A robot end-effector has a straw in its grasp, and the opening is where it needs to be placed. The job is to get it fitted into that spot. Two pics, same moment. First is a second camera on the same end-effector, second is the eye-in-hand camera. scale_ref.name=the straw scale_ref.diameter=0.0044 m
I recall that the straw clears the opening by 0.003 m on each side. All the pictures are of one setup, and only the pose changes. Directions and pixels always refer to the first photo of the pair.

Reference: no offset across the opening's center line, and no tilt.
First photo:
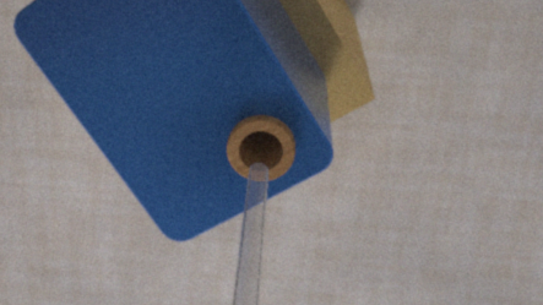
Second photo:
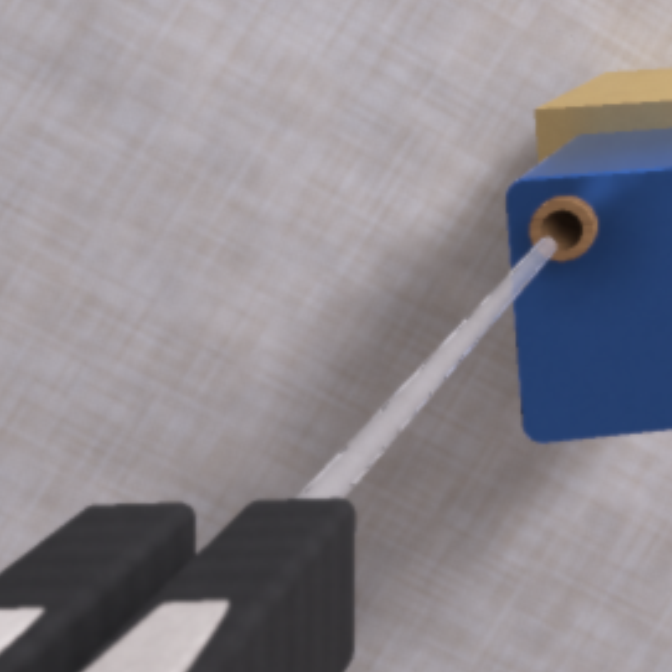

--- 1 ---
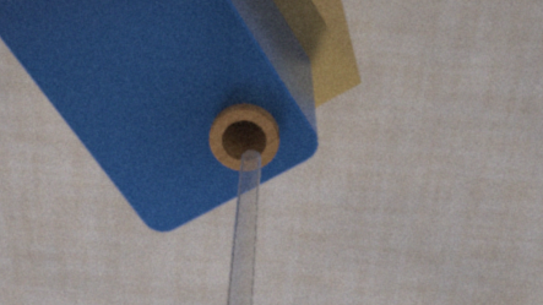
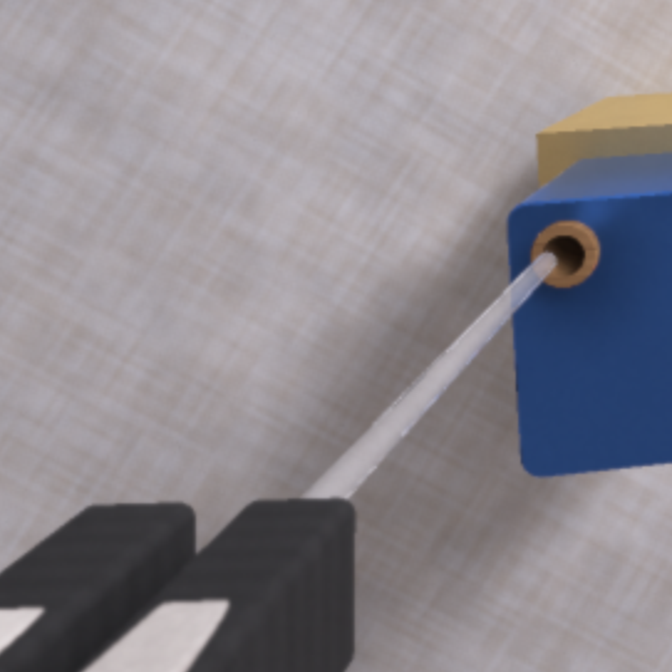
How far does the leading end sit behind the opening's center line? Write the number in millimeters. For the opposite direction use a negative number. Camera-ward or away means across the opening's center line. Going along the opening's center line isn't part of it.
0.5
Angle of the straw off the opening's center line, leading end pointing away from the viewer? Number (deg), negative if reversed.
0
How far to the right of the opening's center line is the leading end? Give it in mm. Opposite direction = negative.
2.0
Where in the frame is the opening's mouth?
(244, 140)
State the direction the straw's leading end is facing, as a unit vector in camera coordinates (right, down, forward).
[0.06, -0.44, 0.89]

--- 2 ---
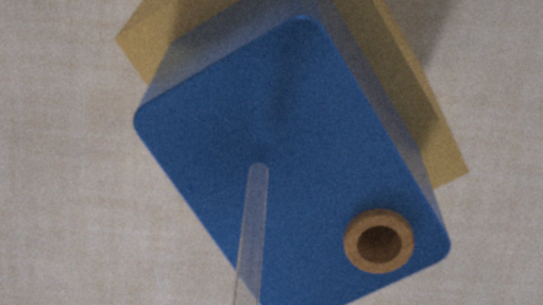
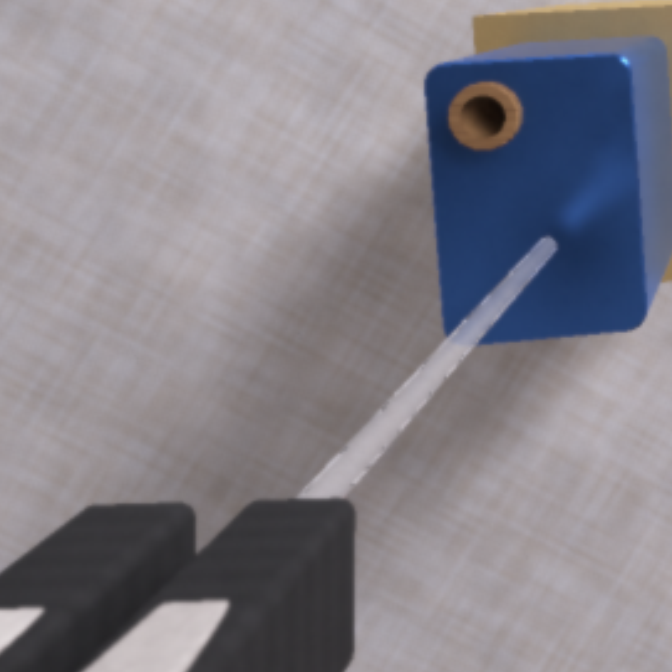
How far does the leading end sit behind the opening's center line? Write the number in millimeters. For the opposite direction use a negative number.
-21.9
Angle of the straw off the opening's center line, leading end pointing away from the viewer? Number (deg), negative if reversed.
0
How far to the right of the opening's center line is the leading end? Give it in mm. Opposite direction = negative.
-26.4
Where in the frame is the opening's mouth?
(379, 244)
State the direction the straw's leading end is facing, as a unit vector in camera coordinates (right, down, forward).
[0.08, -0.41, 0.91]
